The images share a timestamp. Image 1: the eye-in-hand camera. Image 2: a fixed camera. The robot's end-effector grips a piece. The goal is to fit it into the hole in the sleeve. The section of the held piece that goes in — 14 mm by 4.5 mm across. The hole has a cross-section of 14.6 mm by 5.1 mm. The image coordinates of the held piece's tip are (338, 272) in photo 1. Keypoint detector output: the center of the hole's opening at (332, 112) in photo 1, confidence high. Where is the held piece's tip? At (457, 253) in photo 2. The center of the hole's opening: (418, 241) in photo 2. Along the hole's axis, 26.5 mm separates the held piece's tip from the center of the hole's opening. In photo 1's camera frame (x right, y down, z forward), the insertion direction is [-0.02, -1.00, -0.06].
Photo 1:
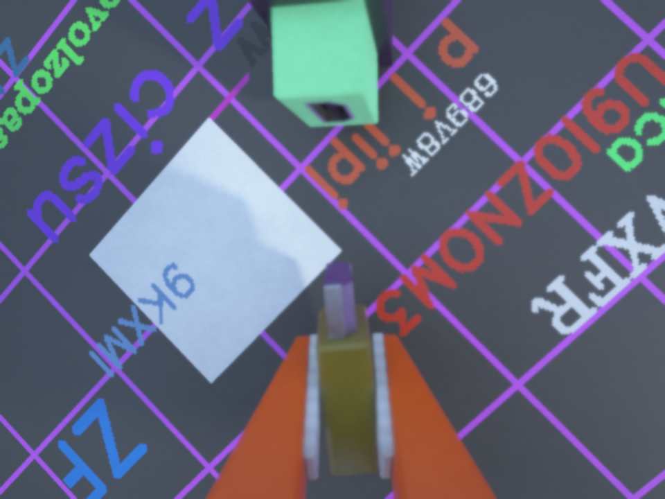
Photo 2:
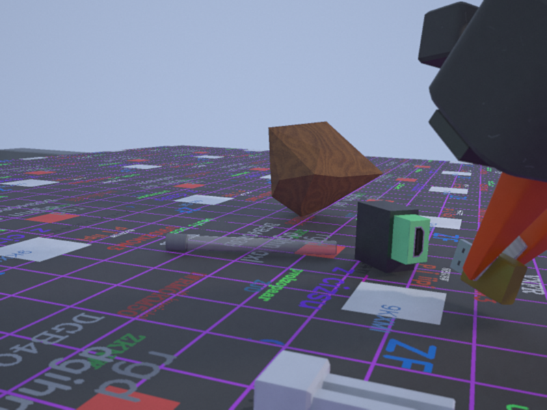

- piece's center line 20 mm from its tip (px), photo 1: (348, 380)
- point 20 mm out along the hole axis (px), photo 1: (335, 233)
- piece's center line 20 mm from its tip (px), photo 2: (491, 272)
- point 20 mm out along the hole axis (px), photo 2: (446, 251)
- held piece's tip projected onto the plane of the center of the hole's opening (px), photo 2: (419, 240)
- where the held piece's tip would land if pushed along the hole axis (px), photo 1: (335, 111)
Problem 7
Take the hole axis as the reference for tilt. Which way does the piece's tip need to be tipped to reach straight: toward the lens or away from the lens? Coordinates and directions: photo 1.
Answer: Away from the lens, by 10°.
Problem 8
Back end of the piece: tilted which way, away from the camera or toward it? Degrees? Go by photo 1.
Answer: Away from the camera, 10°
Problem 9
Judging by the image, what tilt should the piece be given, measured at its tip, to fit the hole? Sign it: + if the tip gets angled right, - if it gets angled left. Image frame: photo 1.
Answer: 4°
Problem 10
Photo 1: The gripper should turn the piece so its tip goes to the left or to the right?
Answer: So the tip goes to the right.
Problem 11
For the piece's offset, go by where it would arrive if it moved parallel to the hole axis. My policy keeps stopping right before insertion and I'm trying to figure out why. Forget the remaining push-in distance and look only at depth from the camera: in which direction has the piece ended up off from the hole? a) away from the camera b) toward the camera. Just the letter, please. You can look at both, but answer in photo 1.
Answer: b
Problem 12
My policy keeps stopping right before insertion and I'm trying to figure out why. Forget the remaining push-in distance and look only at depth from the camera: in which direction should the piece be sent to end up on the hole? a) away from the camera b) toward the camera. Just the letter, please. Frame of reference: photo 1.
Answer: a
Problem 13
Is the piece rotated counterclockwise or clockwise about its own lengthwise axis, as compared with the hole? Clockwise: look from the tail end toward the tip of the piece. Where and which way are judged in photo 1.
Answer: clockwise
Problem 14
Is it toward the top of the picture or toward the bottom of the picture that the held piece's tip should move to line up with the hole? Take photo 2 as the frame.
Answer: down
